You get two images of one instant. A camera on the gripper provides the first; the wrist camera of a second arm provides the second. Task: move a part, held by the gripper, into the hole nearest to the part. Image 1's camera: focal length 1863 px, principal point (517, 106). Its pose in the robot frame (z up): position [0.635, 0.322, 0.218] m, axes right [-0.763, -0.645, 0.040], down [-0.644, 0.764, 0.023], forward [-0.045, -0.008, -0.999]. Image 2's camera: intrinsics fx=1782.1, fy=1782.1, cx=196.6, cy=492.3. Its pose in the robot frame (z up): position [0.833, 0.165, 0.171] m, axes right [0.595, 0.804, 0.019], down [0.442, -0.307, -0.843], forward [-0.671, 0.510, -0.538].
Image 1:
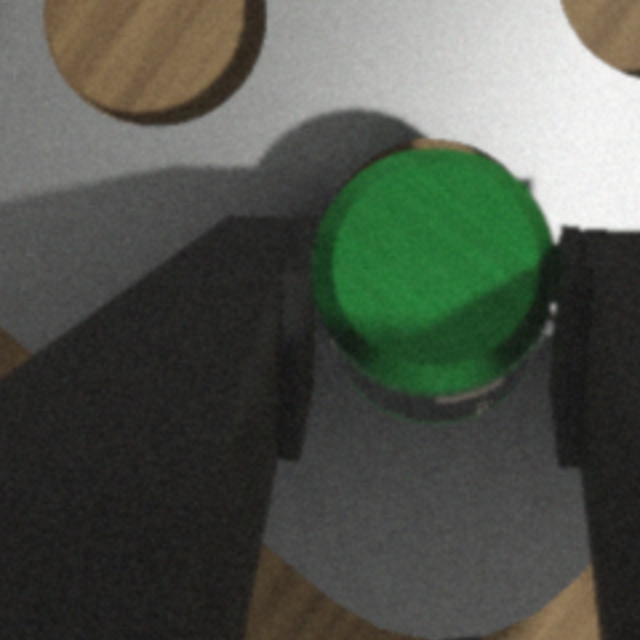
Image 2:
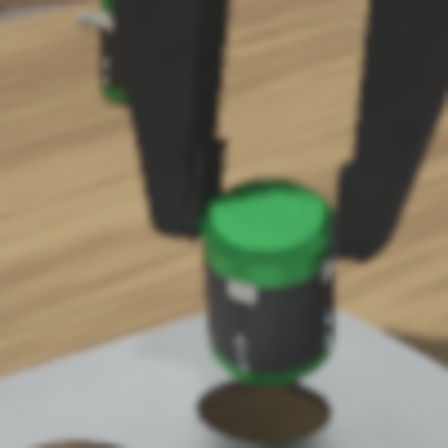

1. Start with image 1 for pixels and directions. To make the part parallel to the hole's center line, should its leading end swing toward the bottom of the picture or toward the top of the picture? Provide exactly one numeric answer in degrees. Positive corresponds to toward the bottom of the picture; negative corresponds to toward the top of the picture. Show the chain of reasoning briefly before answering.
Leading end at (436, 319)
30 mm back along its center line: (436, 265)
If it were straight, that would be at (435, 366)
The difference has a component of 98.9 px toward the top of the picture
At about 11.22 px/mm, that's 98.9 / 11.22 = 8.8 mm
Its back end leans asin(8.8 / 30) = 17° that way, so its leading end points toward the bottom of the picture
Final answer: -17
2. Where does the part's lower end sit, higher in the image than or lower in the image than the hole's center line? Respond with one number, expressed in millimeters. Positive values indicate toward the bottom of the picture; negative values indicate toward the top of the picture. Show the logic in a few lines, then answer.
Leading end at (436, 319), hole at (433, 248)
Gap along the axis ≈ 8.8 mm
Pushed straight in, it lands at (436, 308)
Its miss has a component of 59.8 px toward the bottom of the picture
Scale that way ≈ 9.13 px/mm
Offset = 59.8 / 9.13 = 6.5 mm
Final answer: 6.5
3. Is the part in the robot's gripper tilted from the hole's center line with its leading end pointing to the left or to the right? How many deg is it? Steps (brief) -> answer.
Leading end at (436, 319)
30 mm back along its center line: (436, 265)
If it were straight, that would be at (435, 366)
The difference has a component of 1.1 px to the right
At about 11.27 px/mm, that's 1.1 / 11.27 = 0.1 mm
Its back end leans asin(0.1 / 30) = 0° that way
Final answer: 0 degrees
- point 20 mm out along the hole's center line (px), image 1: (432, 268)
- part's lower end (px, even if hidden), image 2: (271, 347)
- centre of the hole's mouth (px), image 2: (264, 409)
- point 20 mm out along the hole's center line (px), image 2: (268, 306)
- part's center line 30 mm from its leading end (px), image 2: (267, 216)
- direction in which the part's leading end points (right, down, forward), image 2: [0.05, 0.65, 0.76]
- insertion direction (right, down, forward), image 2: [-0.02, 0.84, 0.54]
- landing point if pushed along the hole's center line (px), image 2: (269, 391)
